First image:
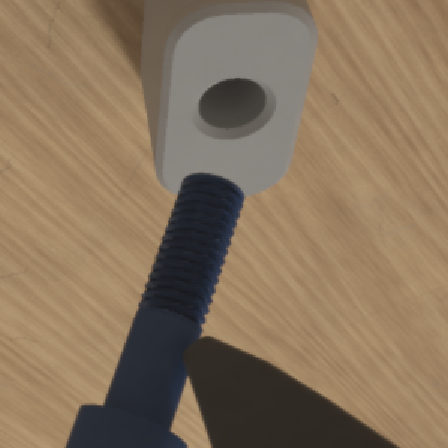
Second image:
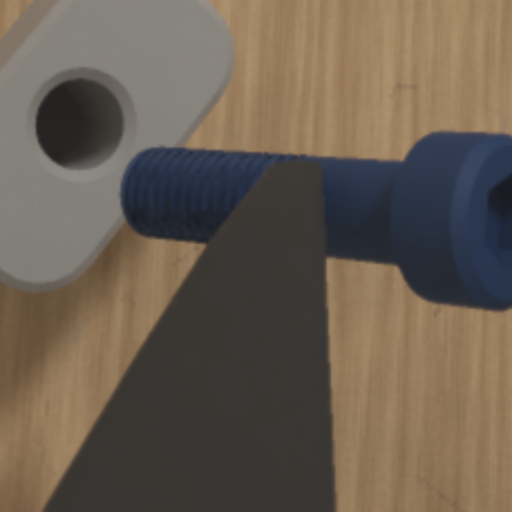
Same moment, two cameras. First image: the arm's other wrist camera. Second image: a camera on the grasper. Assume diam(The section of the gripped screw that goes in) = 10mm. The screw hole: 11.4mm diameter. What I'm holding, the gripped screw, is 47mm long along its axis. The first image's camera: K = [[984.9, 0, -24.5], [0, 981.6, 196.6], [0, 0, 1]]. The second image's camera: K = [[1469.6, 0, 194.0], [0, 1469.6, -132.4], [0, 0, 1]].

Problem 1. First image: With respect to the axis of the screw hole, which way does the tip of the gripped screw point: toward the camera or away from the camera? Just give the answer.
Toward
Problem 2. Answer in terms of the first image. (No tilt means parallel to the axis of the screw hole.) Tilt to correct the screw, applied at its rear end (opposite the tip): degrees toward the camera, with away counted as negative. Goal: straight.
12°
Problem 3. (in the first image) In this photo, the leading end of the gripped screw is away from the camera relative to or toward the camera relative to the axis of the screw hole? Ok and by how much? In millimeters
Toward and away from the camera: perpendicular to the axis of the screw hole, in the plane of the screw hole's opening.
Toward, 5.1 mm
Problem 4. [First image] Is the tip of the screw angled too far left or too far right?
Too far right
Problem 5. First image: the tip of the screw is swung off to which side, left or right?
right
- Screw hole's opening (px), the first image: [233, 109]
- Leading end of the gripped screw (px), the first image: [213, 188]
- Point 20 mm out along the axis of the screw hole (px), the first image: [254, 193]
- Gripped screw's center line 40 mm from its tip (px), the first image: [130, 434]
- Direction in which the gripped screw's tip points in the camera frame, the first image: [0.38, -0.85, 0.38]
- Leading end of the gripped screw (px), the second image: [150, 191]
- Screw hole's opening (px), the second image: [82, 124]
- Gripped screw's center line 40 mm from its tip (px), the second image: [450, 217]
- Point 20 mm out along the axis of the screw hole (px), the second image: [119, 127]
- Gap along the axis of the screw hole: 22.1 mm
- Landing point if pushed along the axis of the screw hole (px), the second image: [106, 181]
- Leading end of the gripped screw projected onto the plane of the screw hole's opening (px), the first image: [194, 95]
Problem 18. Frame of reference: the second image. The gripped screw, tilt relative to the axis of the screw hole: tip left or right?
Left
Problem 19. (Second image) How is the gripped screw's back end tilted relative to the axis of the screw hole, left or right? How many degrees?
Right, 29°
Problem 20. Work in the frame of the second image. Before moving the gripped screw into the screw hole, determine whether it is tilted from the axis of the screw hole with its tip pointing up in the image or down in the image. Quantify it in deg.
Up, 1°
